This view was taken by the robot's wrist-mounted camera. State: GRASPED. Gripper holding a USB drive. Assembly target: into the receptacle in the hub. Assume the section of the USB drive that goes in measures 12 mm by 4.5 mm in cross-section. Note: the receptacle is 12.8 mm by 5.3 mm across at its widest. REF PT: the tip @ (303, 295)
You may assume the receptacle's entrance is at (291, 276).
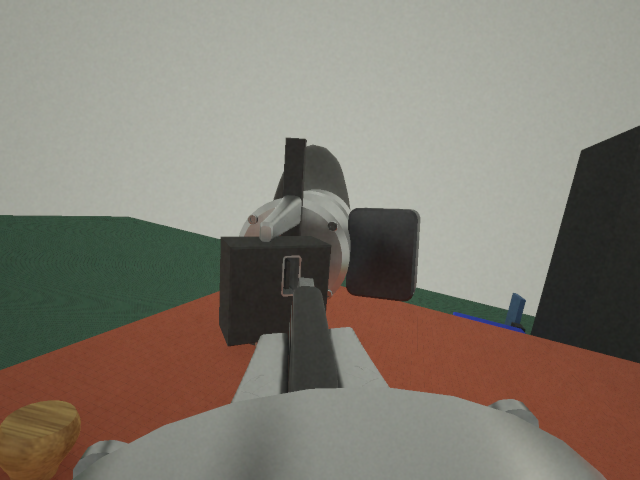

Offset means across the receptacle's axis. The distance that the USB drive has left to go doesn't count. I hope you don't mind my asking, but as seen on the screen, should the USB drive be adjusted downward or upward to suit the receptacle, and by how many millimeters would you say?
Upward, 3 mm
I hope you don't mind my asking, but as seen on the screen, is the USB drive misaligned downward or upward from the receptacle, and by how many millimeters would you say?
Downward, 3 mm
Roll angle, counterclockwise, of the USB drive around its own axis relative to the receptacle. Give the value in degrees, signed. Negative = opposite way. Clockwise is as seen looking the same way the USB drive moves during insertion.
-2
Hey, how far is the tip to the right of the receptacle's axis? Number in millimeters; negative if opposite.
0
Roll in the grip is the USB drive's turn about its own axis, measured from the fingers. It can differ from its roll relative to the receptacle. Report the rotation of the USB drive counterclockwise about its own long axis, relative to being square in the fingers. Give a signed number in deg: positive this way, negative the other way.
-10
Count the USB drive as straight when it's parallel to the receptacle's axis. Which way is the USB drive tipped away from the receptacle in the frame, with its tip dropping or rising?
rising
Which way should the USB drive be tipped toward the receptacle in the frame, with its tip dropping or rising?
dropping
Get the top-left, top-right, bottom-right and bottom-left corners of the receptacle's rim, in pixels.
(284, 257), (299, 257), (297, 293), (282, 294)
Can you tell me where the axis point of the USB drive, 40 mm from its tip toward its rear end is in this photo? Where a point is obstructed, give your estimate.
(309, 381)
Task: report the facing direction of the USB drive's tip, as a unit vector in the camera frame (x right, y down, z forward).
[-0.08, -0.26, 0.96]
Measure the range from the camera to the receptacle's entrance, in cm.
11.6 cm
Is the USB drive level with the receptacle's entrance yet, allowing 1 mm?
no
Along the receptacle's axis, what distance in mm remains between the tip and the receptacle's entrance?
11 mm
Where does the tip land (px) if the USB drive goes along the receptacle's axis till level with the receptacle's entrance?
(291, 284)
